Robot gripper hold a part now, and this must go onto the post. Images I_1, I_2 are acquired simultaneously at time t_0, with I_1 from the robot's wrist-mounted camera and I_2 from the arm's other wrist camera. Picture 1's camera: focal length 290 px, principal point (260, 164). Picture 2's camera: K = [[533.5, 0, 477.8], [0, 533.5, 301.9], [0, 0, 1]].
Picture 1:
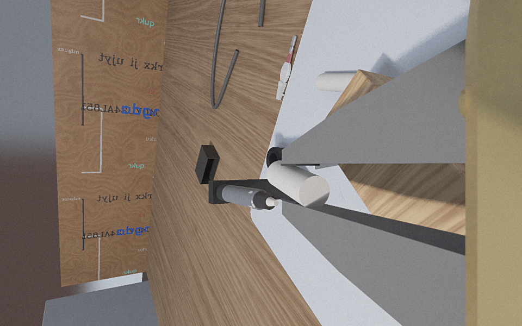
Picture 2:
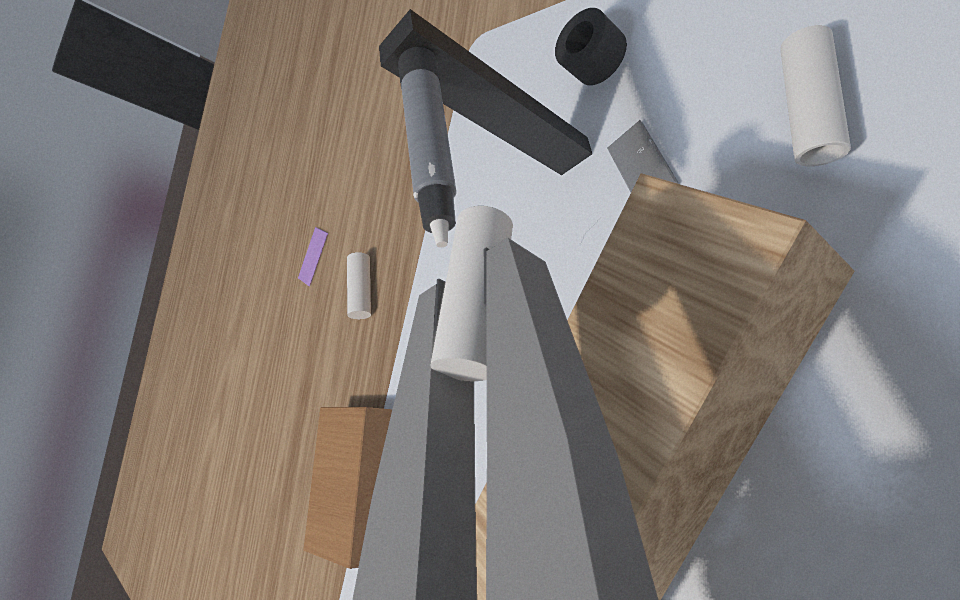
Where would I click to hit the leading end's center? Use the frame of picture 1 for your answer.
(278, 173)

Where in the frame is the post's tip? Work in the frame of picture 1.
(276, 203)

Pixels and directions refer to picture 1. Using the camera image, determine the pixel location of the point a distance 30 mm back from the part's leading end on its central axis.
(303, 186)

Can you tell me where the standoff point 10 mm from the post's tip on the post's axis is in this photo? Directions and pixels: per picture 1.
(287, 205)

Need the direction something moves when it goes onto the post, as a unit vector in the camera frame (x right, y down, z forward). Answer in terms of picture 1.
[-0.51, 0.00, 0.86]

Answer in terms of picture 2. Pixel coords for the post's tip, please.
(442, 244)

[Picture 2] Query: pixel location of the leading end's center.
(485, 222)

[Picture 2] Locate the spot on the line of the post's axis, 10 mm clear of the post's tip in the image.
(446, 276)

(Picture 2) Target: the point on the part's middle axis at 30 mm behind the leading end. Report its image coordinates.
(468, 330)

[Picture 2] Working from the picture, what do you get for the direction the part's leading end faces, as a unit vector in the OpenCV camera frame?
[0.13, -0.88, 0.45]

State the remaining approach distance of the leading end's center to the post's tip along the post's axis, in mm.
2 mm

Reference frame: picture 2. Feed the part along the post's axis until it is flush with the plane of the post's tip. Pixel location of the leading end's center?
(484, 215)

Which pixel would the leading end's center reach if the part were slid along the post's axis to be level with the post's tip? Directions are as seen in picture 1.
(276, 173)

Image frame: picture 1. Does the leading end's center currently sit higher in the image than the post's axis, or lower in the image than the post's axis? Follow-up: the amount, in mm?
higher, 16 mm

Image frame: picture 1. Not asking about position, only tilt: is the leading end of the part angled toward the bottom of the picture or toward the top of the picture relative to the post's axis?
up

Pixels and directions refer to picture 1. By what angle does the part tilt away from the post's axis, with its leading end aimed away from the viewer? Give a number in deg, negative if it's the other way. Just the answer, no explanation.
11

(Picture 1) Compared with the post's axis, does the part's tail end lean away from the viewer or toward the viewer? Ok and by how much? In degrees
toward, 11 degrees

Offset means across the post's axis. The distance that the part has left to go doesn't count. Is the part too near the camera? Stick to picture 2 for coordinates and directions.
Yes

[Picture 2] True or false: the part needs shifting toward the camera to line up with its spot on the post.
False
